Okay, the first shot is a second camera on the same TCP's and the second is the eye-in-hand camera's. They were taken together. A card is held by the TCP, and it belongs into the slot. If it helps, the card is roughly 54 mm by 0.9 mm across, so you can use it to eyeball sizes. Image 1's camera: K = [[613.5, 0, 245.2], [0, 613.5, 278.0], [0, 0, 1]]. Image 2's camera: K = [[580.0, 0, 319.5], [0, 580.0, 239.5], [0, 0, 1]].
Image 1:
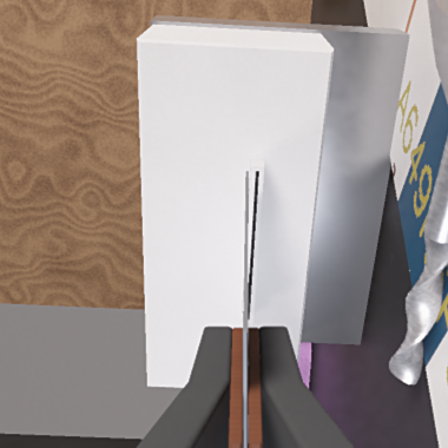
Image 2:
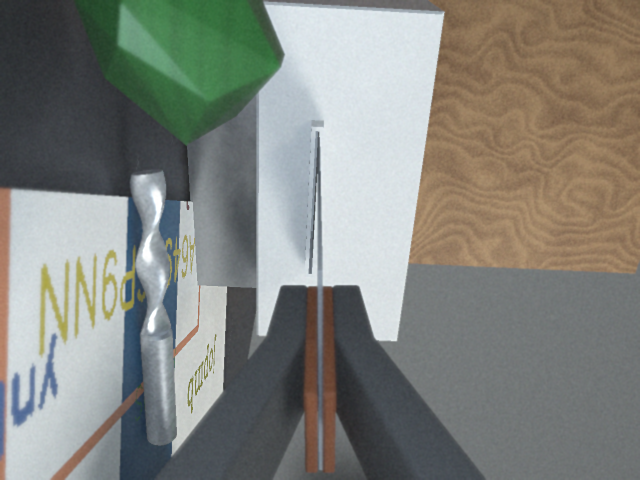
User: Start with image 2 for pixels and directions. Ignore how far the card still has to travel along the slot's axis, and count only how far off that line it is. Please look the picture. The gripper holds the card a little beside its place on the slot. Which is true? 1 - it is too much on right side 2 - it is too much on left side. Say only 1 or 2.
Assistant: 1
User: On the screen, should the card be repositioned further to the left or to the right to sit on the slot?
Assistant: It should be repositioned further to the left.
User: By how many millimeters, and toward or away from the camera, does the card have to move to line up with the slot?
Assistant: 1 mm toward the camera.
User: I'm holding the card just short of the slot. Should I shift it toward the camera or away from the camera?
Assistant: I should shift it toward the camera.
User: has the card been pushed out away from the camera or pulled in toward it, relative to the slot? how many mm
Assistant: pushed out away from the camera, 1 mm
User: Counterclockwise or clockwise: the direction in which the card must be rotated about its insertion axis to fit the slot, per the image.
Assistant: clockwise
